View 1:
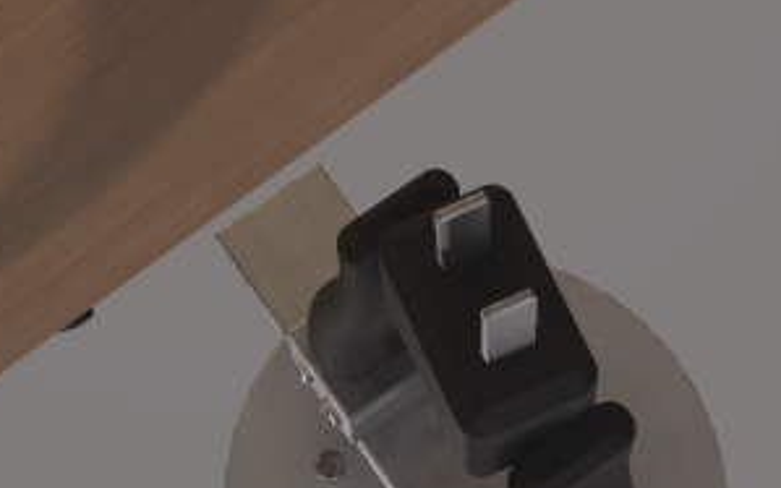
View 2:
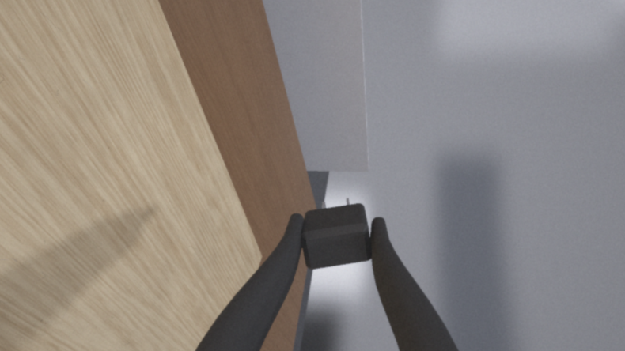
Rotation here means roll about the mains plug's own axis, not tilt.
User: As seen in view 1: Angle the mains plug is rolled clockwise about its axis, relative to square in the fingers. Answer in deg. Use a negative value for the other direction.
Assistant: 11

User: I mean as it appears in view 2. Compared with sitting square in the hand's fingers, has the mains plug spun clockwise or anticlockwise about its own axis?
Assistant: Anticlockwise

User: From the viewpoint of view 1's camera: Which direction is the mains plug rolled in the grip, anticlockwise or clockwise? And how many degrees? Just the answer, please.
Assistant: Clockwise, 11 deg
